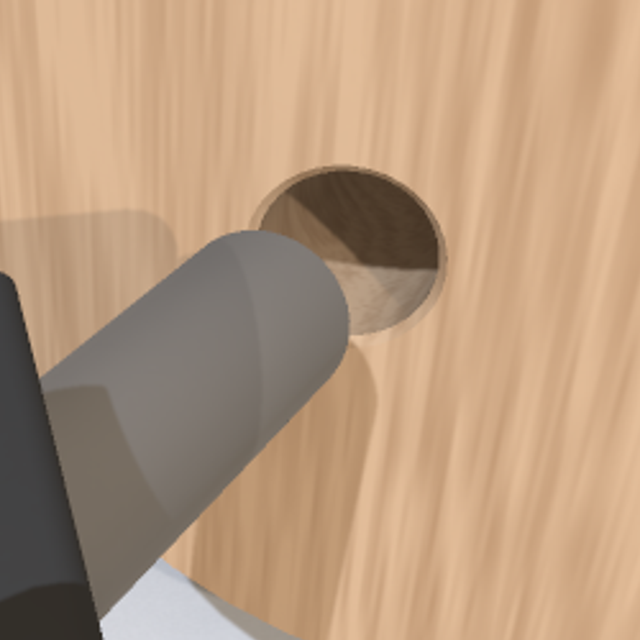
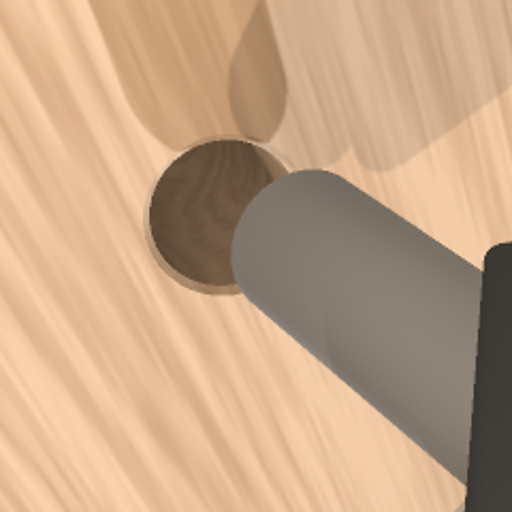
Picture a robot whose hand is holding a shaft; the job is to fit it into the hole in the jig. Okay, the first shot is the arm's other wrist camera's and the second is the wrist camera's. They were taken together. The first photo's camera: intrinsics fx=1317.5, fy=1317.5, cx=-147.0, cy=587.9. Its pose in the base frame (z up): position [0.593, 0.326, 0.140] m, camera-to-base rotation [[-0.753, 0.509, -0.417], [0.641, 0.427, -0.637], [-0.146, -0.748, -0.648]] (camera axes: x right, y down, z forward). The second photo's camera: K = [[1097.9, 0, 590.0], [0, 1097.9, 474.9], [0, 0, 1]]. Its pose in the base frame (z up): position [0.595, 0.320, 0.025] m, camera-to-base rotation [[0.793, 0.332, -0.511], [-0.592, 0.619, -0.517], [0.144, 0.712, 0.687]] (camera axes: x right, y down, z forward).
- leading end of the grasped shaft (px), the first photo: x=259, y=318
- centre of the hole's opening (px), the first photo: x=341, y=260
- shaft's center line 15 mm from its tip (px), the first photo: x=176, y=394
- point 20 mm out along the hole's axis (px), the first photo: x=267, y=378
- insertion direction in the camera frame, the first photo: [0.52, -0.62, 0.60]
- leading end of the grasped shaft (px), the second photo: x=303, y=244
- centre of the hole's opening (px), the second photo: x=229, y=217
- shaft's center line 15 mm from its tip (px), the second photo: x=388, y=309
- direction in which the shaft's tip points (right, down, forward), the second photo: [-0.66, -0.51, 0.54]
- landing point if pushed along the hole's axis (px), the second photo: x=260, y=204
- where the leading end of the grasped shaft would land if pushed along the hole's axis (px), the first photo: x=302, y=255
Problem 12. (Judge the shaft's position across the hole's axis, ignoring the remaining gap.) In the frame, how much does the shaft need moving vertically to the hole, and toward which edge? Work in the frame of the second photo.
0.6 mm, toward the bottom edge
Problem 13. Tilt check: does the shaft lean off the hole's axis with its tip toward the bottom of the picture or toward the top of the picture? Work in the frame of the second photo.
up
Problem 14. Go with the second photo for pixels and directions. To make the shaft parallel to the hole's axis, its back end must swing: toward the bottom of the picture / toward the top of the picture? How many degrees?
3.7 deg up
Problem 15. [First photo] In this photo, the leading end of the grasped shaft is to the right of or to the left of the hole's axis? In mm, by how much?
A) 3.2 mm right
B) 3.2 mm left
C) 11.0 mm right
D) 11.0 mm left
B
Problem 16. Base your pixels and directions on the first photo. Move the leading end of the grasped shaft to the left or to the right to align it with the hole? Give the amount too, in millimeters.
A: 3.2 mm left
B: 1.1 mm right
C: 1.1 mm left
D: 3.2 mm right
D
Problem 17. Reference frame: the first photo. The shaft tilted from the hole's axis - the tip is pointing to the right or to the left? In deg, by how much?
7.8 deg right
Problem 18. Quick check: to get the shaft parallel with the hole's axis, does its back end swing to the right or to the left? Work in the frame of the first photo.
right
